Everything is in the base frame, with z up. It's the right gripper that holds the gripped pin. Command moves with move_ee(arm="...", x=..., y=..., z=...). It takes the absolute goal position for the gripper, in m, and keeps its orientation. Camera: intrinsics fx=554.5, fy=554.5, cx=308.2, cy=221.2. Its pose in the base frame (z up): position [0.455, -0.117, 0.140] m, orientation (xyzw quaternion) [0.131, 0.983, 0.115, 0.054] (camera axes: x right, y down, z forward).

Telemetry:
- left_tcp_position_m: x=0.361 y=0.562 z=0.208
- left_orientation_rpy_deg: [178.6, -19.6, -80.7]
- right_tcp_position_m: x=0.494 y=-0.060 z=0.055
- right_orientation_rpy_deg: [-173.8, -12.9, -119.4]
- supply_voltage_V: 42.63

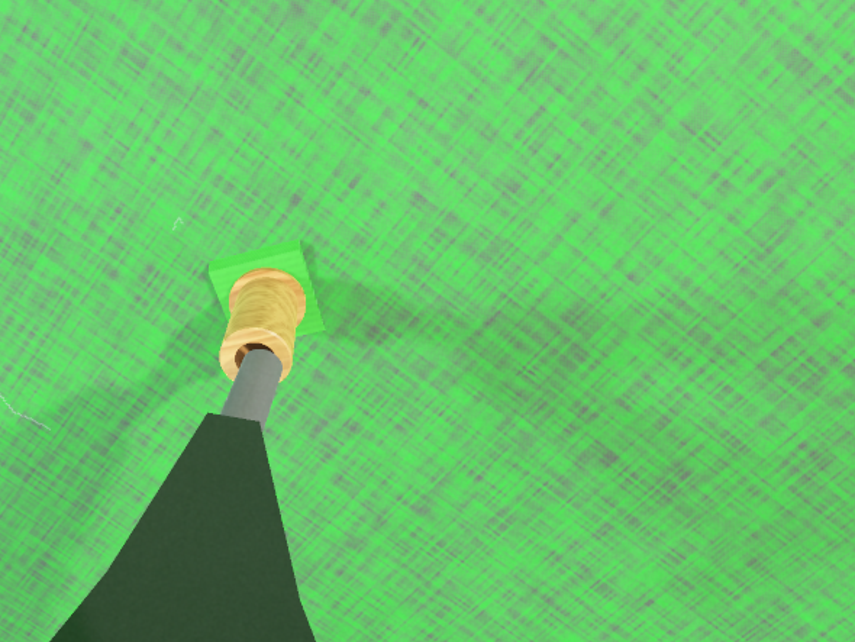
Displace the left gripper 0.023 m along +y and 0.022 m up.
move_ee(arm="left", x=0.361, y=0.585, z=0.230)
